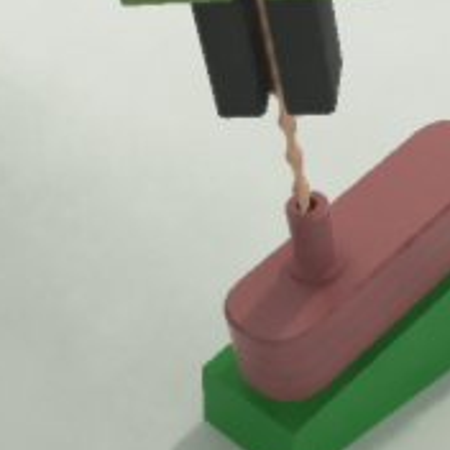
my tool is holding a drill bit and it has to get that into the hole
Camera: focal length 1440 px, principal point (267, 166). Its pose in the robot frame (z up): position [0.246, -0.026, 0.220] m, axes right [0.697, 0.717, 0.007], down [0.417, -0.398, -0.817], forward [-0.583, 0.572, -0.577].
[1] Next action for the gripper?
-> Shift the drill bit 1 mm right and 2 mm farther from the camera. Then guide it straight in.
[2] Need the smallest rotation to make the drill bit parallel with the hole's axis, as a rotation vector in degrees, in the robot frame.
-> [0, 1, 0]
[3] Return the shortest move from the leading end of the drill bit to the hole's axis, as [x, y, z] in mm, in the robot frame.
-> [-1.0, 1.5, 0.3]
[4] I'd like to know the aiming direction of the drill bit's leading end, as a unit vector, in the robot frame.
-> [0.01, 0.22, -0.98]
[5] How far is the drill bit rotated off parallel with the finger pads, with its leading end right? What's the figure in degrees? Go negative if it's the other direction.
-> 0
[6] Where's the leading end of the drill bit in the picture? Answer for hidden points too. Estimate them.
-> (304, 209)
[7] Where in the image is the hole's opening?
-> (306, 204)
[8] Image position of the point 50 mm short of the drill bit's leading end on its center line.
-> (262, 3)
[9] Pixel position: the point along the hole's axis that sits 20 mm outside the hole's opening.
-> (292, 128)
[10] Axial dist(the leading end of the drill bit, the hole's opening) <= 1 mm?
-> Yes
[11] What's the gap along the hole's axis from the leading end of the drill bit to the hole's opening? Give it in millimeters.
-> 1 mm
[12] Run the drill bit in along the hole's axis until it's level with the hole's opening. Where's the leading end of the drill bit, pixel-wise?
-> (305, 211)
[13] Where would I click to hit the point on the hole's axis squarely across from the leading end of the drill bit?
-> (306, 202)
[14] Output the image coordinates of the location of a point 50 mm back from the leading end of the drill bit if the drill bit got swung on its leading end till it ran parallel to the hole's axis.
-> (266, 3)
